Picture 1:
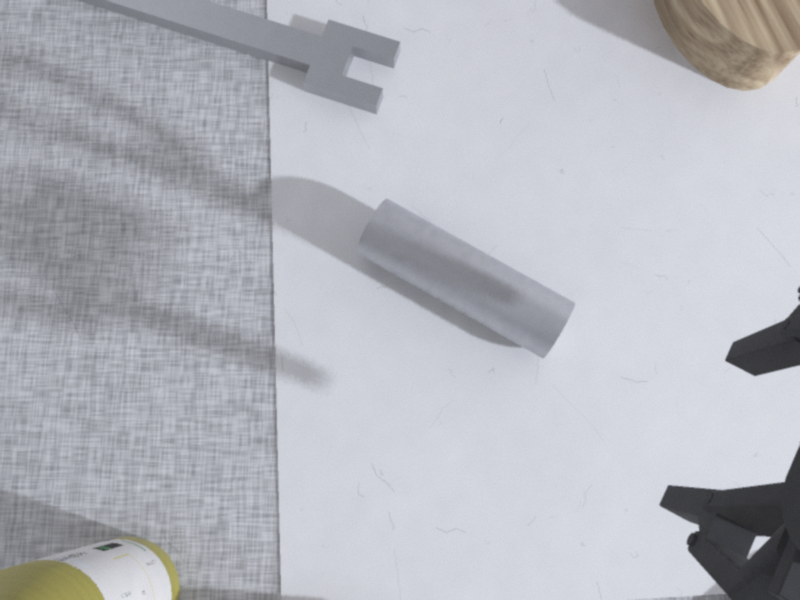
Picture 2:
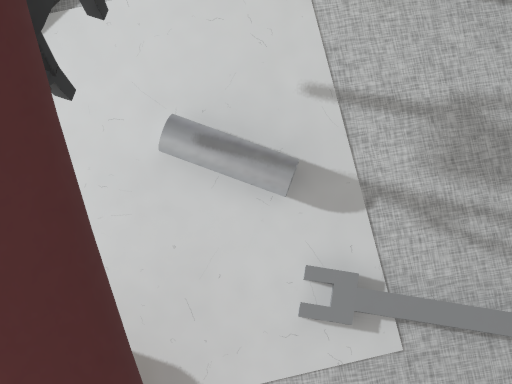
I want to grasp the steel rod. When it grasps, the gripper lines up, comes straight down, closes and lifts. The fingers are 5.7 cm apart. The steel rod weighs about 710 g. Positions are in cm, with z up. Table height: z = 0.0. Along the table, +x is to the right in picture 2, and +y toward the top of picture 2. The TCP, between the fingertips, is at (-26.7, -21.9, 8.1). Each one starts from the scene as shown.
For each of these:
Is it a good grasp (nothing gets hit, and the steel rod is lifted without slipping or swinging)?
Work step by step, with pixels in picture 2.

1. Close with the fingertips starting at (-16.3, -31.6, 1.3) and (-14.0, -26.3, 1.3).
Open fingertips: (225, 197) and (253, 135)
Their height above the table: 1.3 cm
Way in: clear.
The fingers overlap it by 2.0 cm from their tips.
Width at the pads: 3.2 cm
Once gripped, the pads press on it head-on.
Weight: about 710 g
Center of mass: (228, 155), 1.1 cm horizontally from the middle of where it's gripped
The pads can hold that.
Answer: Yes

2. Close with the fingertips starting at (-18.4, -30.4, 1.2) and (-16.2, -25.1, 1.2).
Open fingertips: (199, 183) and (227, 120)
Their height above the table: 1.2 cm
Way in: clear.
The fingers overlap it by 2.0 cm from their tips.
Width at the pads: 3.2 cm
Once gripped, the pads press on it head-on.
Weight: about 710 g
Center of mass: (228, 155), 1.3 cm horizontally from the middle of where it's gripped
The pads can hold that.
Answer: Yes

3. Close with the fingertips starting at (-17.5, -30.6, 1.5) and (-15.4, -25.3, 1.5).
Open fingertips: (210, 185) and (236, 121)
Their height above the table: 1.5 cm
Way in: clear.
The fingers overlap it by 1.8 cm from their tips.
Width at the pads: 3.2 cm
Once gripped, the pads press on it head-on.
Weight: about 710 g
Center of mass: (228, 155), 0.4 cm horizontally from the middle of where it's gripped
The pads can hold that.
Answer: Yes
